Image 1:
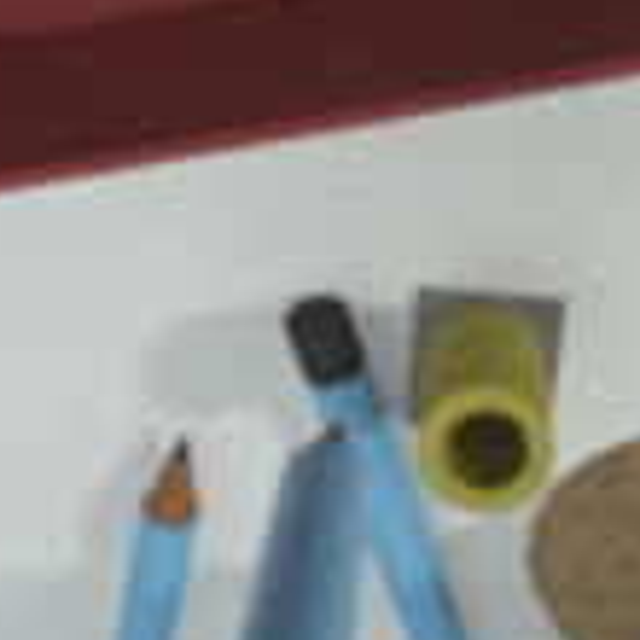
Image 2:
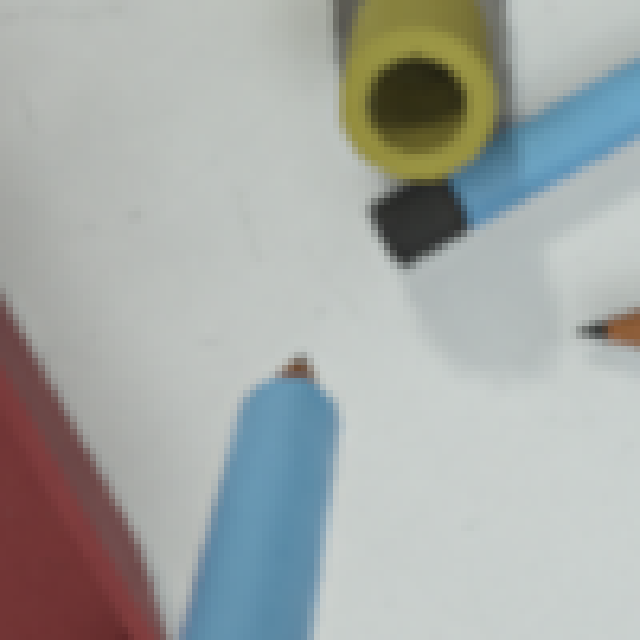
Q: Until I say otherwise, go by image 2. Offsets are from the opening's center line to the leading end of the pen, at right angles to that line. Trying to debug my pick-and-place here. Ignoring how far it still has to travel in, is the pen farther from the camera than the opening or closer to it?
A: Farther
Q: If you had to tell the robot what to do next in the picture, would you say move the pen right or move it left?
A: I'd say move it right.
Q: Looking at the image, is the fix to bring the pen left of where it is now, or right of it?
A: The fix is to bring it right.
